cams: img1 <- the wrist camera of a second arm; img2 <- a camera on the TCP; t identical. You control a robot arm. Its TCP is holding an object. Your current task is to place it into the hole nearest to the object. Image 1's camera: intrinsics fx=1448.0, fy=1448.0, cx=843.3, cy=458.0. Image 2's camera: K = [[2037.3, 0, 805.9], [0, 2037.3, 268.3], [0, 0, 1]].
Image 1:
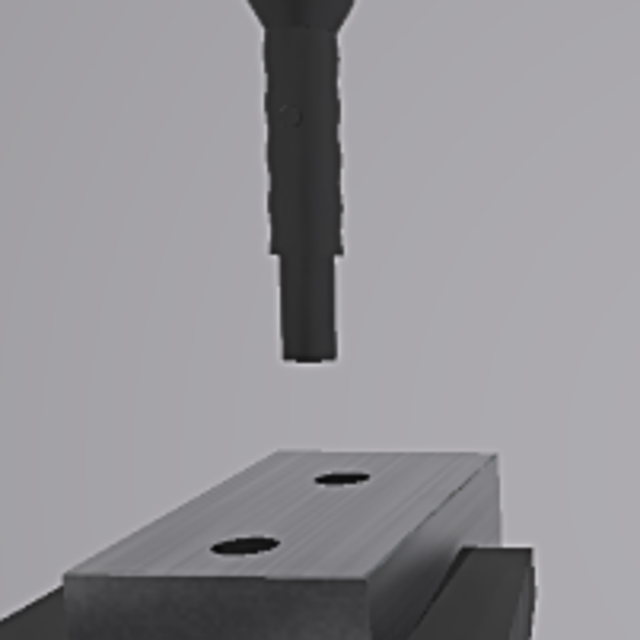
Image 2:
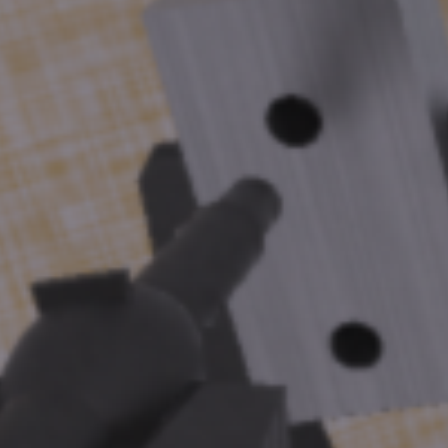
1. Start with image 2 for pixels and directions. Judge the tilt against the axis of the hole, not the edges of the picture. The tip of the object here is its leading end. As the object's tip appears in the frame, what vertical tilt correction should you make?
Tip tilted up

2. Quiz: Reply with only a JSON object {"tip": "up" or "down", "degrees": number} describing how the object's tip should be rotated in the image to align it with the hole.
{"tip": "up", "degrees": 4}

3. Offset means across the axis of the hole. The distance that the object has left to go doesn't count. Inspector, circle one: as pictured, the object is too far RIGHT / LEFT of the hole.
Left

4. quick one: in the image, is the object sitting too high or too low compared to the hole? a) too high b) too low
b
